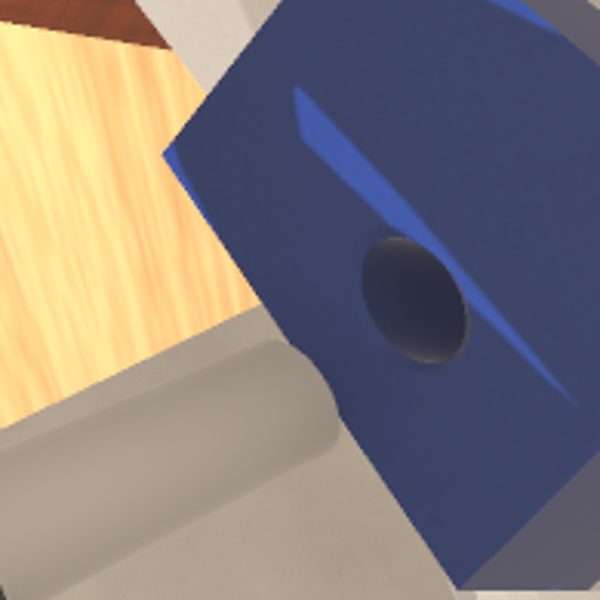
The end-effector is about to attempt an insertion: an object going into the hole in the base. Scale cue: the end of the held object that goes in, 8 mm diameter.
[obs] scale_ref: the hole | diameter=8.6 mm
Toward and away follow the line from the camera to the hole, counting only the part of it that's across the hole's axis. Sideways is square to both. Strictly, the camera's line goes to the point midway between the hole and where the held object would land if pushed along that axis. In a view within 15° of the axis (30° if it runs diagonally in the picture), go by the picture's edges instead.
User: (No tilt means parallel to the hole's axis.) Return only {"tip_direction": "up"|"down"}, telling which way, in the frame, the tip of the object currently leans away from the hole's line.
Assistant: {"tip_direction": "up"}
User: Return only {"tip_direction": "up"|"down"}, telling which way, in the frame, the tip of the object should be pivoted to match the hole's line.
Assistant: {"tip_direction": "down"}
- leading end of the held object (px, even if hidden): [296, 394]
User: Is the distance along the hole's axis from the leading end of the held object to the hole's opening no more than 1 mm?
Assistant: yes
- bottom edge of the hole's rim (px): [421, 361]
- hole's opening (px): [405, 297]
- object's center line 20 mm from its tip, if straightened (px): [133, 378]
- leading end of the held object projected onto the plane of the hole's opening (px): [304, 395]
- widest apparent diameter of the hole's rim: 137 px
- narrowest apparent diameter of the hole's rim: 90 px
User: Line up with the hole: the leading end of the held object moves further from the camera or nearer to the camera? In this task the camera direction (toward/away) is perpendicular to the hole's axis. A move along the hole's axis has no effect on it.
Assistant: nearer
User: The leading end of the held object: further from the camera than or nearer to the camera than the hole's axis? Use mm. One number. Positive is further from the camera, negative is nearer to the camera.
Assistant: 11.4
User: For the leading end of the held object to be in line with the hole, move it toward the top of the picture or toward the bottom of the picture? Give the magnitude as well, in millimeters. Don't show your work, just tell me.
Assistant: 7.7 mm up
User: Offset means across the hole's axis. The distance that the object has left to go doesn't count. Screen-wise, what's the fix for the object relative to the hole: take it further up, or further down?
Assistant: Take it further up on the screen.
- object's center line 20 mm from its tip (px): [152, 461]
